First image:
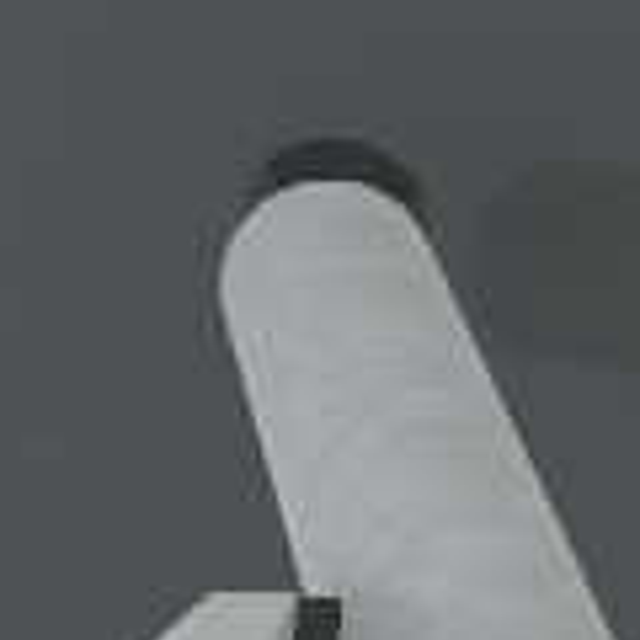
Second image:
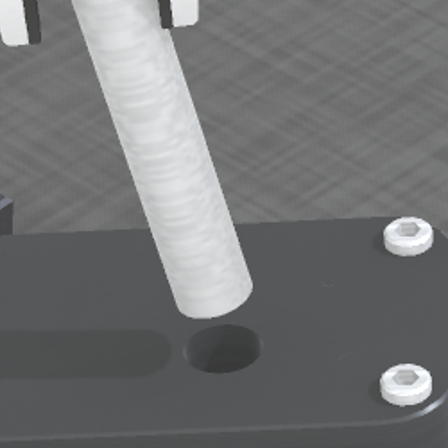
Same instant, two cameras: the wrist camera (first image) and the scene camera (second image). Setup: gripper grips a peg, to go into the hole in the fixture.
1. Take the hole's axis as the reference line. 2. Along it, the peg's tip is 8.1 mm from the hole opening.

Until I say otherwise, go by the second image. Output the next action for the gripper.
Swing the peg's back end 10.0 degrees right, pivoting on its leading end. Shift the peg 0.7 mm away from the camera. Then guide it straight in.
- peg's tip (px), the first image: [327, 284]
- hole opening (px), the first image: [333, 241]
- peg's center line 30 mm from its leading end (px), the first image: [440, 584]
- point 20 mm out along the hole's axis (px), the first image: [304, 400]
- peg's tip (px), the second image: [214, 293]
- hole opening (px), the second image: [223, 348]
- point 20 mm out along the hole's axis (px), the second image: [206, 201]
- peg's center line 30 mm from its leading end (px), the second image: [138, 69]
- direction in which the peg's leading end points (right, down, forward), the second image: [0.27, 0.75, 0.60]
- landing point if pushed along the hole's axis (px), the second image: [221, 352]
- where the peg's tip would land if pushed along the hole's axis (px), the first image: [338, 224]
